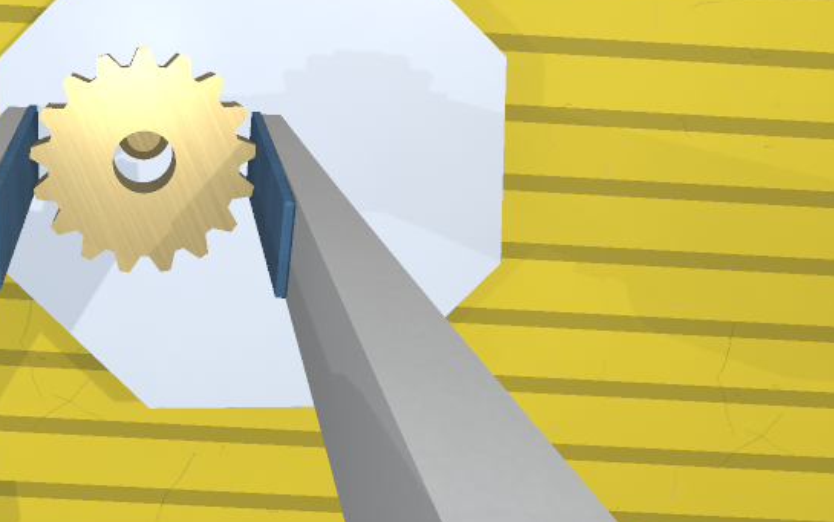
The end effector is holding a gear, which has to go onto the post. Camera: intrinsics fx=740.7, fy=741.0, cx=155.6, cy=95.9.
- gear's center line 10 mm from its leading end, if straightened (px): (142, 161)
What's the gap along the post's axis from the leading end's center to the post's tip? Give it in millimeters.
Unclear from nearly end-on: roughly 5 to 21 mm. A side view would help.
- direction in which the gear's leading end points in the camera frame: [-0.04, -0.08, 1.00]
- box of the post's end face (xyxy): [126, 117, 160, 151]
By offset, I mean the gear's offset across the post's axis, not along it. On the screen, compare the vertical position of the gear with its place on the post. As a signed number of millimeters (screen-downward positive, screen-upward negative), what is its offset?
+2.4 mm
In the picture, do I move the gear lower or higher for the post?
Move it higher in the picture.
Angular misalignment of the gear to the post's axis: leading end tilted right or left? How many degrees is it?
left, 2.1 deg
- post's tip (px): (143, 134)
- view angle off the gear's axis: 9.2 deg
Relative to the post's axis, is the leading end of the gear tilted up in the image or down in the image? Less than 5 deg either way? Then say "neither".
neither
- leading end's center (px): (142, 153)
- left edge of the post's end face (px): (126, 134)
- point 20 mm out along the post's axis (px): (142, 148)
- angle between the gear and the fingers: 14.2 deg
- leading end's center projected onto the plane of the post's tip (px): (143, 146)
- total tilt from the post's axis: 2.1 deg
